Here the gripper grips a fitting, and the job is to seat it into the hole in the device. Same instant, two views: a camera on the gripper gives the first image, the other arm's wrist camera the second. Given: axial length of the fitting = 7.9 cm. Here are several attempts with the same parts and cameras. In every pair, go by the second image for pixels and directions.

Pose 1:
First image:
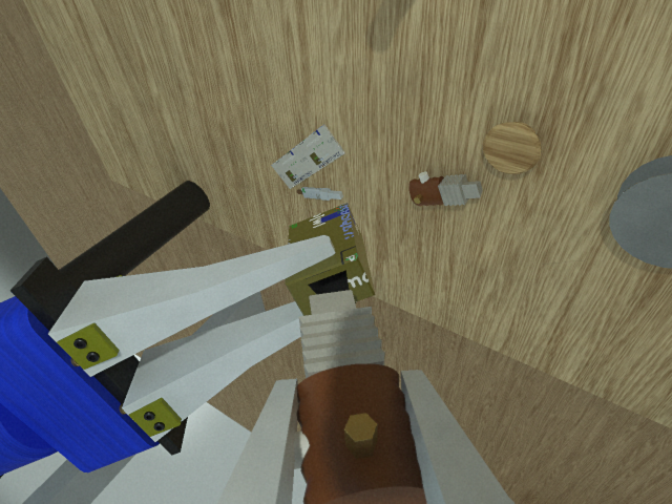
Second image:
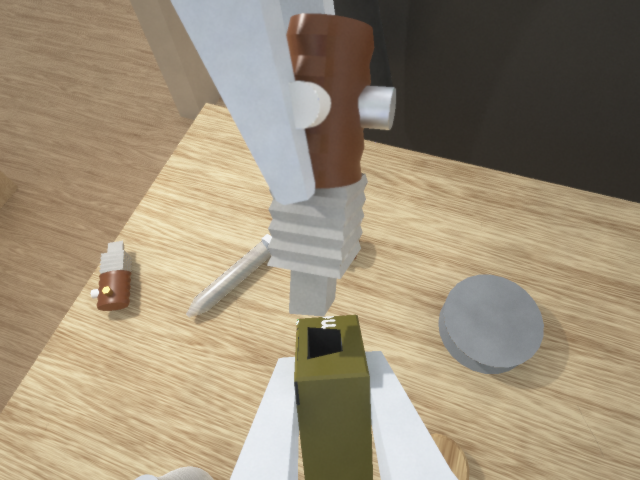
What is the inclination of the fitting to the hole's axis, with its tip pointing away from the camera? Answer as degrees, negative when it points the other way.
-2
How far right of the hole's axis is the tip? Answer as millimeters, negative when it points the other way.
-2.4
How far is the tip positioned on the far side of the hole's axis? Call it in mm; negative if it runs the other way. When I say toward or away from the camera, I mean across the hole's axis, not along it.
0.1
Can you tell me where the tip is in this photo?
(314, 305)
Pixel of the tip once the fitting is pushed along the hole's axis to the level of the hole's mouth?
(317, 341)
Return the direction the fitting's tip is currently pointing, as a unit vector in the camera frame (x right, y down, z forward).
[-0.06, 0.94, 0.33]

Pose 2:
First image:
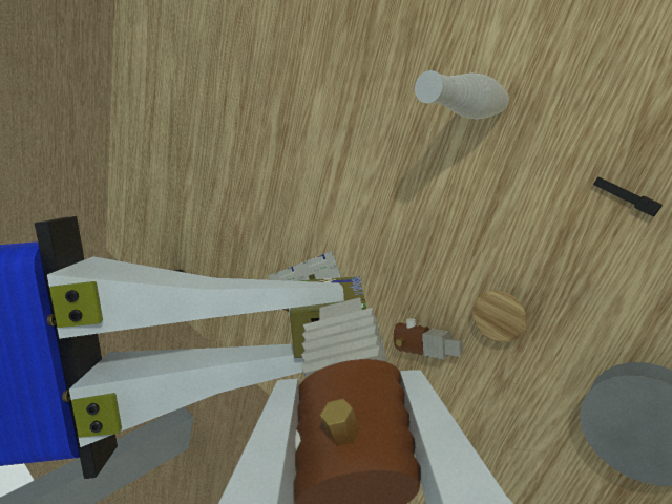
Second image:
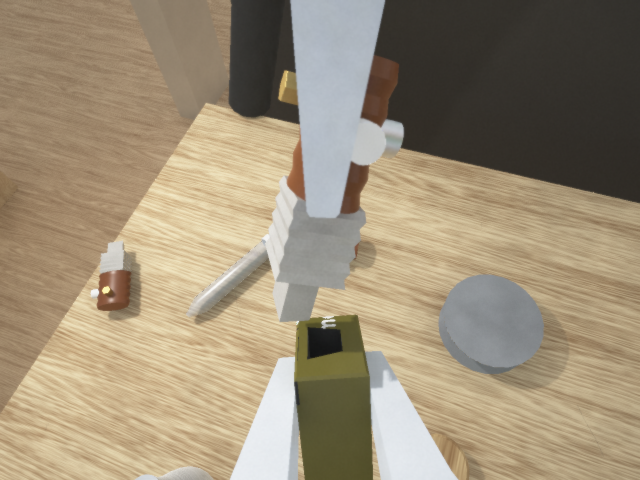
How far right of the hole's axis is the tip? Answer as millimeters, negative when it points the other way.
-10.0
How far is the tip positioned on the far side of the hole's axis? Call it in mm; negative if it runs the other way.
6.1
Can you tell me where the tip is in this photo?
(290, 309)
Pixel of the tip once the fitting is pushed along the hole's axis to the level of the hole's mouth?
(293, 333)
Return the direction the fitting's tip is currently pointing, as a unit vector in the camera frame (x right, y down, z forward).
[-0.25, 0.91, 0.34]

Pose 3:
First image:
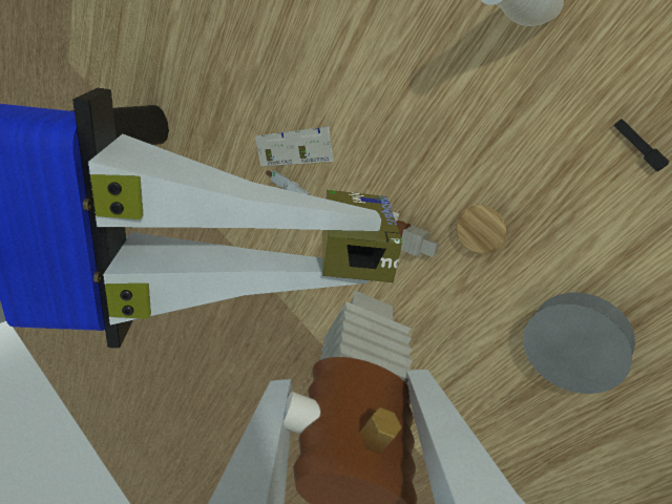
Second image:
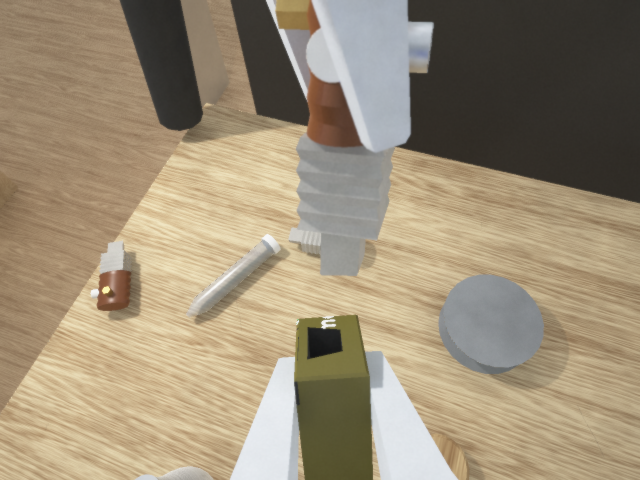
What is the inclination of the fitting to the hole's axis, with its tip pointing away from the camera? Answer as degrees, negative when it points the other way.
7
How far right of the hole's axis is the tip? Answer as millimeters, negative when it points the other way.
7.7
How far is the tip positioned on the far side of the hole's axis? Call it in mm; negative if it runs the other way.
0.4
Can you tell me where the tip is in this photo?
(344, 263)
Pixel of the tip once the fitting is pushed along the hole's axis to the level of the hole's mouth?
(348, 339)
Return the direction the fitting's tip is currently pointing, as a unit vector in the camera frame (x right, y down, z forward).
[-0.02, 0.88, 0.48]

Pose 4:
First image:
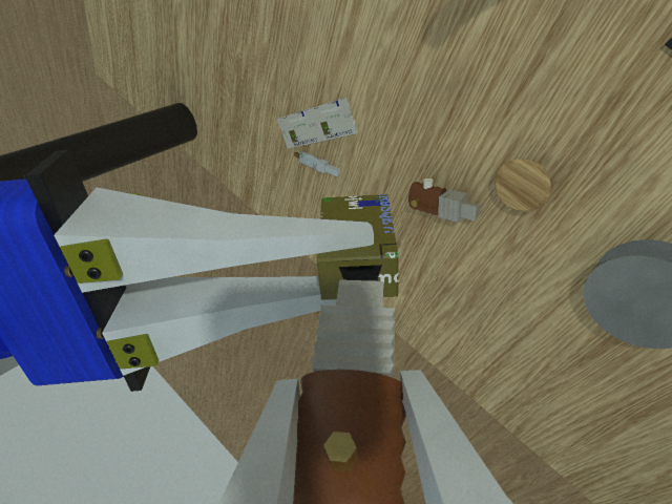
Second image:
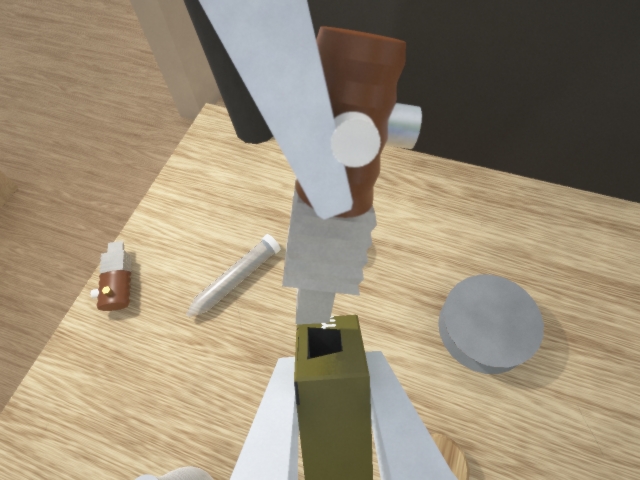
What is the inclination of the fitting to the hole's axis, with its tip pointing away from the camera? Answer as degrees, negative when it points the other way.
7
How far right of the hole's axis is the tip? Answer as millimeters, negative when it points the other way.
-3.0
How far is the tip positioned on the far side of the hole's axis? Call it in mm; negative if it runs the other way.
0.4
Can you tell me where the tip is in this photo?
(312, 309)
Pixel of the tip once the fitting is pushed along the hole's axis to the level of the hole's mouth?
(315, 341)
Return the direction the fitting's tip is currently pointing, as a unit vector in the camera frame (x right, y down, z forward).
[-0.15, 0.87, 0.46]
